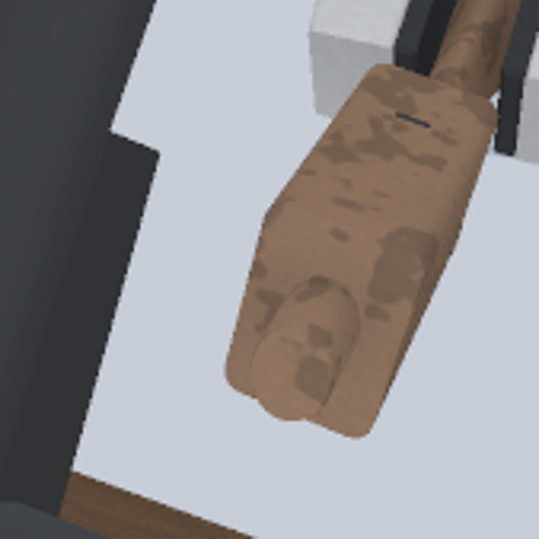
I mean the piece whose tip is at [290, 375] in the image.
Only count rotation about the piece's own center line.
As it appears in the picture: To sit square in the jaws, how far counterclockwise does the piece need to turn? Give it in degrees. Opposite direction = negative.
8
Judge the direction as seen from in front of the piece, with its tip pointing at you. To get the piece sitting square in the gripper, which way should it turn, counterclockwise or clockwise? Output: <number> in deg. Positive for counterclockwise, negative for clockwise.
8
